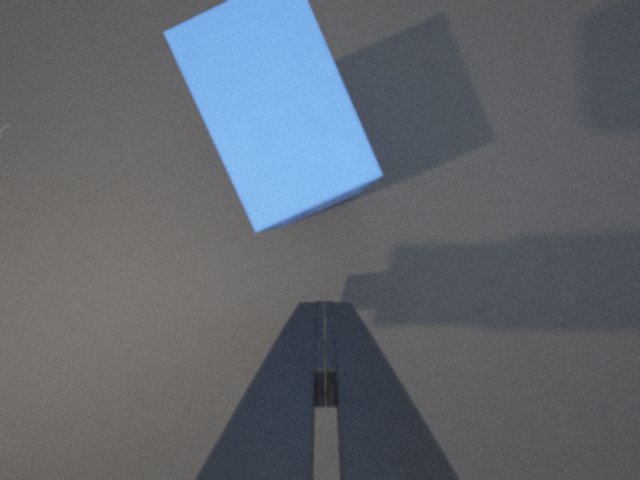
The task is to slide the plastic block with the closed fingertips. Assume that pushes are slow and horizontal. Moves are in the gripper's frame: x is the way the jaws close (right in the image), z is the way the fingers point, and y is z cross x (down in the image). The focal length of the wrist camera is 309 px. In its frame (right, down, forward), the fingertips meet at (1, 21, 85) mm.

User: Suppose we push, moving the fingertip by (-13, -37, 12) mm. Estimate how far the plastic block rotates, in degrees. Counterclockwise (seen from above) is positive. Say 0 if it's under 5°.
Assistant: -25
